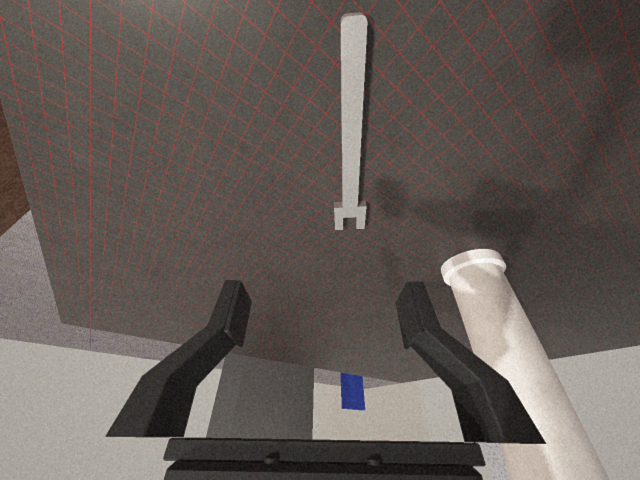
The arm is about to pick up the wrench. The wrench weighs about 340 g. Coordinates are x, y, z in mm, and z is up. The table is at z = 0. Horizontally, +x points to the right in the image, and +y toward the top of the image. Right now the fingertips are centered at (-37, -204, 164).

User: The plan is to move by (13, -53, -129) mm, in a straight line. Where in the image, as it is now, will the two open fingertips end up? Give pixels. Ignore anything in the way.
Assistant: (296, 202) and (375, 202)

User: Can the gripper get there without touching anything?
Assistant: Yes

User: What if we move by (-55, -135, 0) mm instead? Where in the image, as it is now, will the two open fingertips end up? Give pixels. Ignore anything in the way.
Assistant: (222, 355) and (307, 356)

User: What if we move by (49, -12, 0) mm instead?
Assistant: (337, 302) and (480, 303)
